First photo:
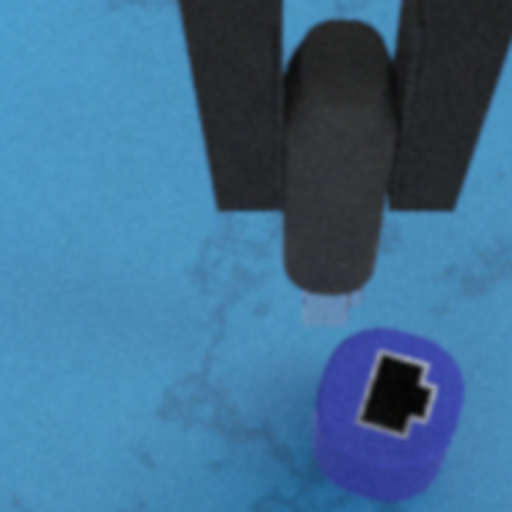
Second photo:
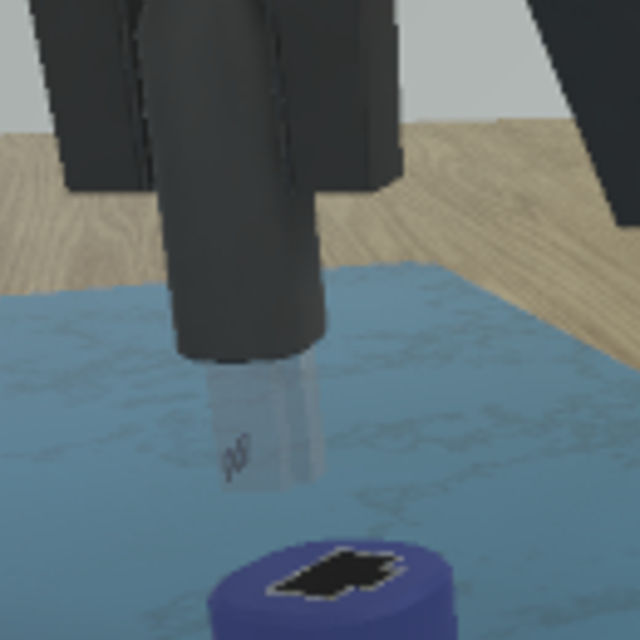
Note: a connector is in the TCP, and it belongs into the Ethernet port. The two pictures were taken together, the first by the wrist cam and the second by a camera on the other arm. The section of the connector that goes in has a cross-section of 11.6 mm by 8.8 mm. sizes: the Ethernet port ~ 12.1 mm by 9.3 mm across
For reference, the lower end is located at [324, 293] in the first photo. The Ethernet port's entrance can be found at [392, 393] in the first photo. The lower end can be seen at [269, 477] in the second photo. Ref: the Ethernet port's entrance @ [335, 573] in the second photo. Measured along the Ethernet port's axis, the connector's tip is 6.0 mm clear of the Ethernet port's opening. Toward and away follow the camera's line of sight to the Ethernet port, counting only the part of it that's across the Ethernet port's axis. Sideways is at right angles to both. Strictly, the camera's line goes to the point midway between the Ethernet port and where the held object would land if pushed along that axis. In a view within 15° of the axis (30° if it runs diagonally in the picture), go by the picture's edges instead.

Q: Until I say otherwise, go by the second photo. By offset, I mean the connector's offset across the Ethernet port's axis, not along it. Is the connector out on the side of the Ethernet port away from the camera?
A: Yes
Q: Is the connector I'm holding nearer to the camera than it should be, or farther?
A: It's farther than it should be.
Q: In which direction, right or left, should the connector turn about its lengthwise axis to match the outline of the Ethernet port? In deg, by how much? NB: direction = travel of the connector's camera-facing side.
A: Left, 18°
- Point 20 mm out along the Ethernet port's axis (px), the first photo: [406, 335]
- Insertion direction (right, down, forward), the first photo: [0.00, 0.40, 0.92]
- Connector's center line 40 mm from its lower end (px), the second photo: [228, 107]
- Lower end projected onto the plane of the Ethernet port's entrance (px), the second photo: [275, 528]
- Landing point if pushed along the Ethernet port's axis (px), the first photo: [322, 311]
